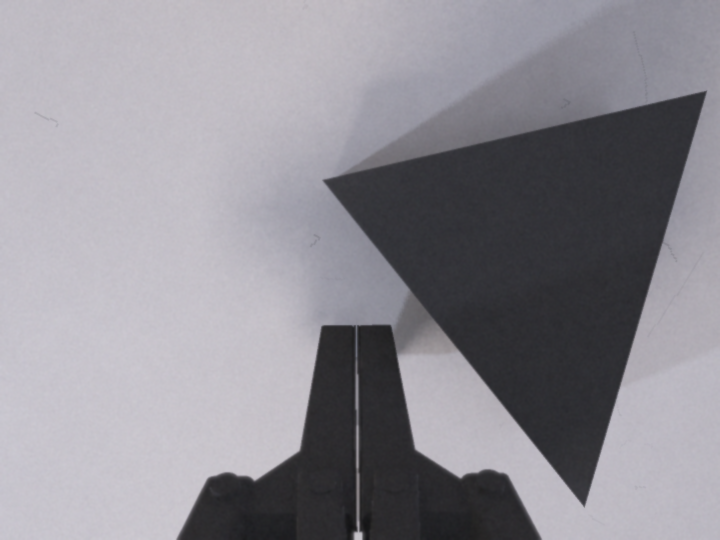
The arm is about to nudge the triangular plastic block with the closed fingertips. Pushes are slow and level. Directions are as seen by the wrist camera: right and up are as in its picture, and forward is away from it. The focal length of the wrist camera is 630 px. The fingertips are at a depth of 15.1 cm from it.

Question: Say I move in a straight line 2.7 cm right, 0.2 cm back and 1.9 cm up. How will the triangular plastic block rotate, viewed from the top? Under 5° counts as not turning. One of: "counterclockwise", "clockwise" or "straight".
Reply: straight
